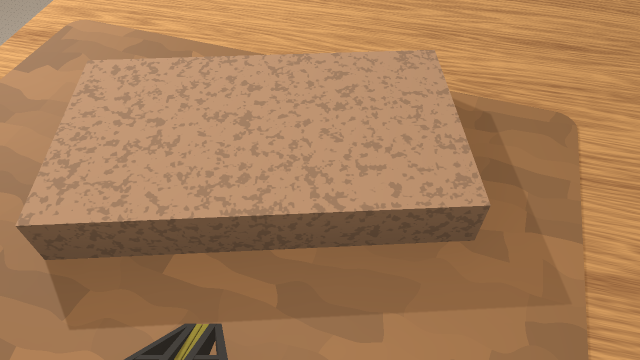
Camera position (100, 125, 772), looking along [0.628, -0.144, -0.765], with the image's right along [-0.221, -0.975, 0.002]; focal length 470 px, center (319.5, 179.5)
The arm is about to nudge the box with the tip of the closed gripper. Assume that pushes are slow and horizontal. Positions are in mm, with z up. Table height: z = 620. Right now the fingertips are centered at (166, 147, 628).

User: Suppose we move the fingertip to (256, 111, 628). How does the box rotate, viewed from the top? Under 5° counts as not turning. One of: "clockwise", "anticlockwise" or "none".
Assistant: none

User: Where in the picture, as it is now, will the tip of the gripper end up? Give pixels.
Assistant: (271, 122)

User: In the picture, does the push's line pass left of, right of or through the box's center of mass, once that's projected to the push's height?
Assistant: Through it

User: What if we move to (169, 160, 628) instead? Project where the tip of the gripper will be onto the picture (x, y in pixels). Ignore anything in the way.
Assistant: (163, 330)
